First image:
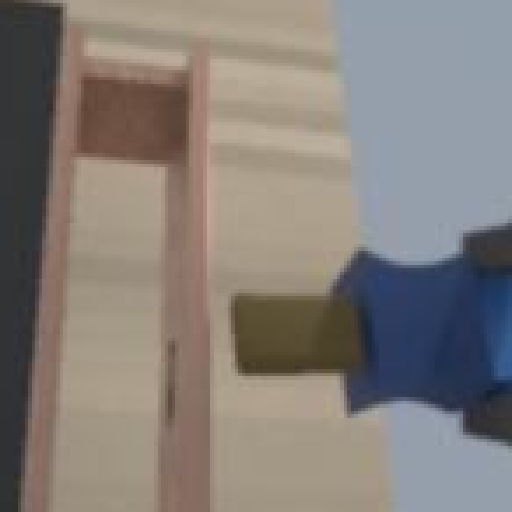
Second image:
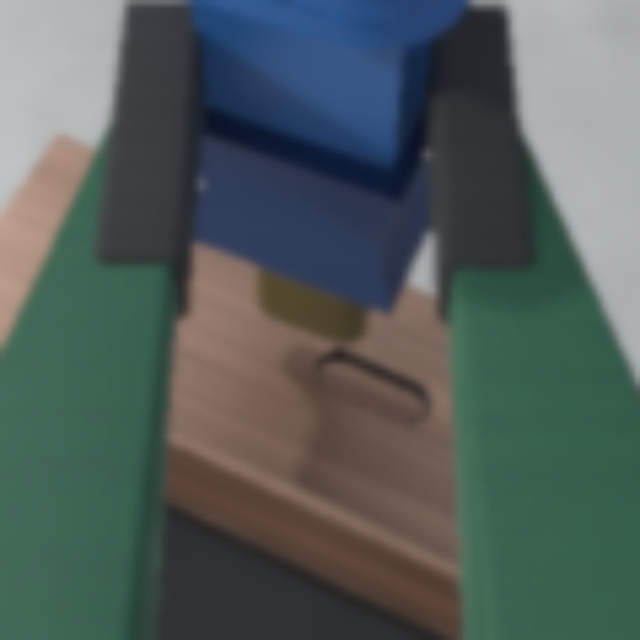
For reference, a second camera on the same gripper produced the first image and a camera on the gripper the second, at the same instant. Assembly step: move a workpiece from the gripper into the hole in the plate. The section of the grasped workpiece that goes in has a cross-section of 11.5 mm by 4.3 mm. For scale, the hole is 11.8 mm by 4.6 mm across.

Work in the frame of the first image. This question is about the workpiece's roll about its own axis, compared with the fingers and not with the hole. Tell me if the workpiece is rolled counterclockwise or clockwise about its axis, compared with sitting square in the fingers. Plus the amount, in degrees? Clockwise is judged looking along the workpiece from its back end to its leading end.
22.7° clockwise

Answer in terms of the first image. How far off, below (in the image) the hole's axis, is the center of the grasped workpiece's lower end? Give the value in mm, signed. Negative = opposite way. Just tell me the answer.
-6.7

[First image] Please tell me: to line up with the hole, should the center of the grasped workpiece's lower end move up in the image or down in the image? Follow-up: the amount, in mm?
6.7 mm down

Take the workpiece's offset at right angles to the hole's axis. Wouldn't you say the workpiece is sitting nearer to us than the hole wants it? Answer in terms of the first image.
No

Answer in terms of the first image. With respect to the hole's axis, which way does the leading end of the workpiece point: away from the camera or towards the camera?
towards

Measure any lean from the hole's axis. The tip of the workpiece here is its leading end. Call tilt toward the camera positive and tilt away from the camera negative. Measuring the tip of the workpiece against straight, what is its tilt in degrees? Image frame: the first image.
+3.0°
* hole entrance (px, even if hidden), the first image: (193, 383)
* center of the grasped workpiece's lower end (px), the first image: (236, 334)
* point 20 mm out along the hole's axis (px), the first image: (345, 392)
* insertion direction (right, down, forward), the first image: [-0.97, -0.07, -0.21]
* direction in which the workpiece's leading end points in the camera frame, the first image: [-0.96, 0.00, -0.27]
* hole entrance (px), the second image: (373, 385)
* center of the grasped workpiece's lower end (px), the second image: (312, 314)
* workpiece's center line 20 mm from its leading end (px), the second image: (313, 193)
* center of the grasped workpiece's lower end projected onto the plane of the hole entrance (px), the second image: (307, 342)
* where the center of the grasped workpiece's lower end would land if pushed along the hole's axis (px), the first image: (192, 330)

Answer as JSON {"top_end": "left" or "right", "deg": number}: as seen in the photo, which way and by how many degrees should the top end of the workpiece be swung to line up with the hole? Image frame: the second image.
{"top_end": "right", "deg": 4.6}
